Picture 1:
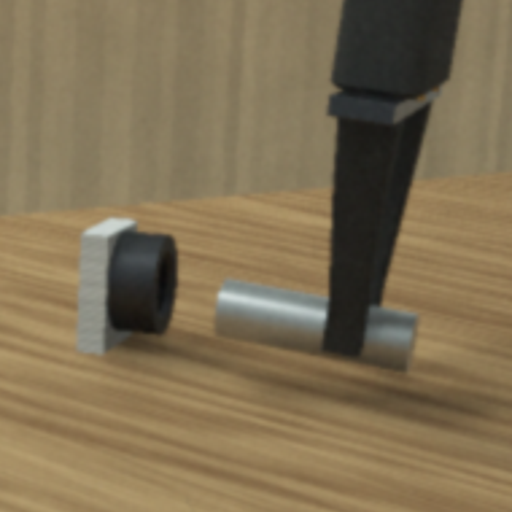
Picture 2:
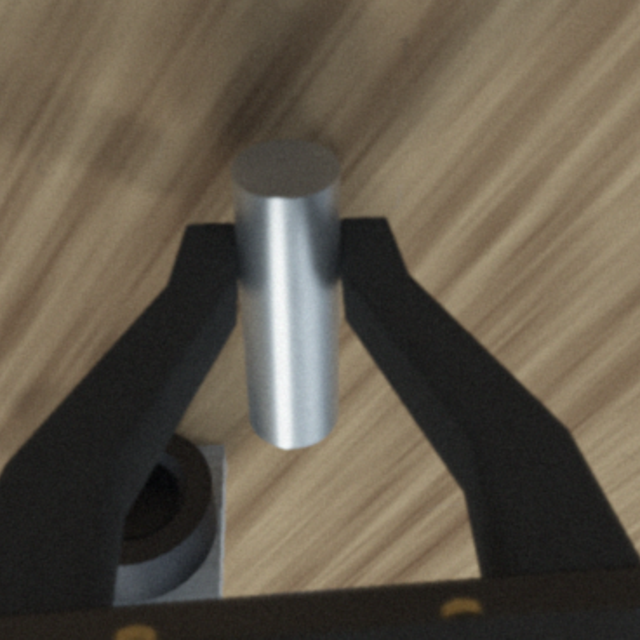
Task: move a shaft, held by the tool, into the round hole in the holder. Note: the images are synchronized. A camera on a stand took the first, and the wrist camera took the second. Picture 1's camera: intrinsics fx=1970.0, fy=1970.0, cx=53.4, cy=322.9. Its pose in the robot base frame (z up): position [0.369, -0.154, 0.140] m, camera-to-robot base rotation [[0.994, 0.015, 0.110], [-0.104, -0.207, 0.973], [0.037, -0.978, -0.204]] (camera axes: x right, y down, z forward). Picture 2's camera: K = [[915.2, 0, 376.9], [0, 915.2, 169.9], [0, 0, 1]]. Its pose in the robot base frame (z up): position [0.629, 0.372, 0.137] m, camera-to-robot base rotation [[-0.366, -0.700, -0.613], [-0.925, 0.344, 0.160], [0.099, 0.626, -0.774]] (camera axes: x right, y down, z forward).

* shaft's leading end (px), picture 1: [221, 307]
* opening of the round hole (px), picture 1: [165, 284]
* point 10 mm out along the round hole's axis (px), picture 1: [195, 287]
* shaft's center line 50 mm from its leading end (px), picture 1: [382, 338]
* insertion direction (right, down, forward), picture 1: [-0.95, -0.10, 0.29]
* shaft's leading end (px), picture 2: [294, 411]
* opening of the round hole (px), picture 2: [134, 492]
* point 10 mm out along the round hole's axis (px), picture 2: [128, 466]
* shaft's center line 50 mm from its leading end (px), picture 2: [287, 212]
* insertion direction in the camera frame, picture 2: [-0.04, 0.78, 0.63]
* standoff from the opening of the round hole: 27.0 mm
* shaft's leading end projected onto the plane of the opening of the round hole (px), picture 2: [296, 486]
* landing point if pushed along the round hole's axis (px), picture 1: [137, 299]
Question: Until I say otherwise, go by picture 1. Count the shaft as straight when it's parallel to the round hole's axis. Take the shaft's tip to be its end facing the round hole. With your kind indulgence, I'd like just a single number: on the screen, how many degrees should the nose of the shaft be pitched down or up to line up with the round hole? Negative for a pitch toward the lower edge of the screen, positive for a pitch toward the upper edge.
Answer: -5°
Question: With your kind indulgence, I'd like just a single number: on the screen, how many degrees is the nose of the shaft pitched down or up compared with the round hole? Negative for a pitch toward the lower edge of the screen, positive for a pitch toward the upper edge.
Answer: +5°
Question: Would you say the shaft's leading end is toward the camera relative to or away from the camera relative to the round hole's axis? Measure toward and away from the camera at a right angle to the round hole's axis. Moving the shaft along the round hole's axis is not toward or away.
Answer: toward
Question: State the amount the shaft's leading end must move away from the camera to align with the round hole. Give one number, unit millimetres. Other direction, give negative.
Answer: 34.8
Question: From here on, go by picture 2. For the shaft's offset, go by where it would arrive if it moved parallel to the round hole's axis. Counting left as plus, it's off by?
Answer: -34.7 mm
